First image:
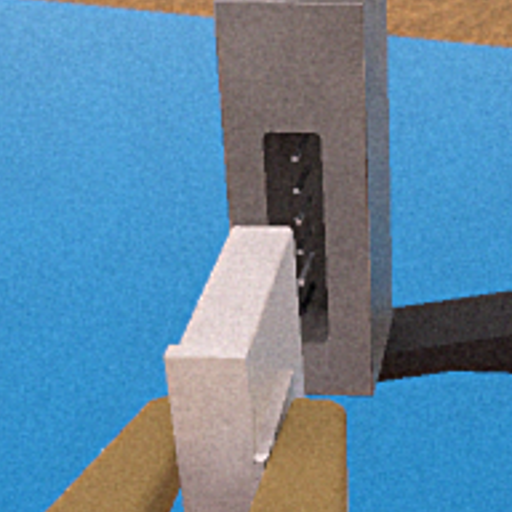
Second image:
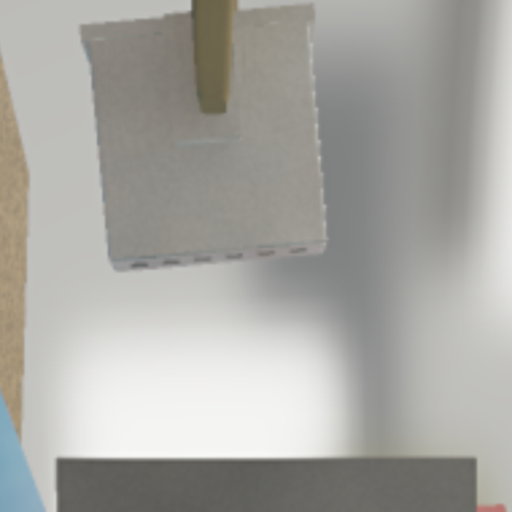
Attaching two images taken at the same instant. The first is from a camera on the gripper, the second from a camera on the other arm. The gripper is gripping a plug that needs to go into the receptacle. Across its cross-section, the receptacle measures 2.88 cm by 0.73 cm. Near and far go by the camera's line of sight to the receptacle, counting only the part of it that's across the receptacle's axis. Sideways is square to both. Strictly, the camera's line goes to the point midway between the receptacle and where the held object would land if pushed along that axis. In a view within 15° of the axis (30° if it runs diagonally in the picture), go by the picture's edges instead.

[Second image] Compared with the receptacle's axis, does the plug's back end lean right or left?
Left
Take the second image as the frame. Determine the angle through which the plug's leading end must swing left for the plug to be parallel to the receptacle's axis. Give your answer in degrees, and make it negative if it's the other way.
5
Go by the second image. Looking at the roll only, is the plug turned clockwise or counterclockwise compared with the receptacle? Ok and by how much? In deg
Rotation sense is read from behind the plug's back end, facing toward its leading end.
0°
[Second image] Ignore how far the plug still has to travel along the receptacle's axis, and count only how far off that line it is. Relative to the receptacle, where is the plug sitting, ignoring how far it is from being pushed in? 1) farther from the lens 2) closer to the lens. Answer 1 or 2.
2
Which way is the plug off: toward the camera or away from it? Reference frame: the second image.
Toward the camera, 1 mm.
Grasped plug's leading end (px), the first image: [271, 340]
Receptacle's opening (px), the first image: [297, 241]
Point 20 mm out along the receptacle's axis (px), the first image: [269, 300]
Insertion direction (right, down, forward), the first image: [0.03, -0.43, 0.90]
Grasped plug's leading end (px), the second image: [218, 257]
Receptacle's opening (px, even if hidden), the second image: [234, 458]
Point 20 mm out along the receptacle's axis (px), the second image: [234, 308]
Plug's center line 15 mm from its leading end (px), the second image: [208, 141]
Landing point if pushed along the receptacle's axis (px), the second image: [218, 458]
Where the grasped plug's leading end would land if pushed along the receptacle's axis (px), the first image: [306, 257]
